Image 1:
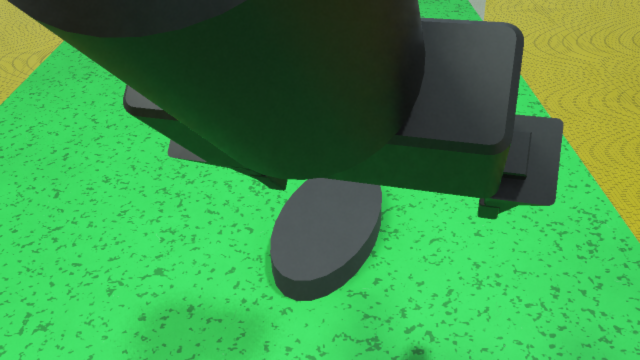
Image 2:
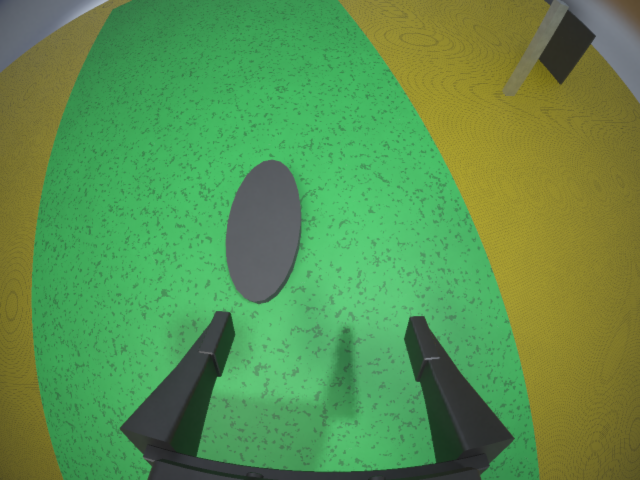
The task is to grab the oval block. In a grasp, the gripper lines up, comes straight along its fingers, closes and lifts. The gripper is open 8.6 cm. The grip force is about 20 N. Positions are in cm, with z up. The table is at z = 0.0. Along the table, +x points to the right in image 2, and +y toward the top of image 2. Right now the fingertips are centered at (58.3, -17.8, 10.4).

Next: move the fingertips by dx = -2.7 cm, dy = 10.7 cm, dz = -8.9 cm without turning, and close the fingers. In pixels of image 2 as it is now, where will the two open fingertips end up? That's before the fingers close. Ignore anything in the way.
(241, 206) and (338, 207)

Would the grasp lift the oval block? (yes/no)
no
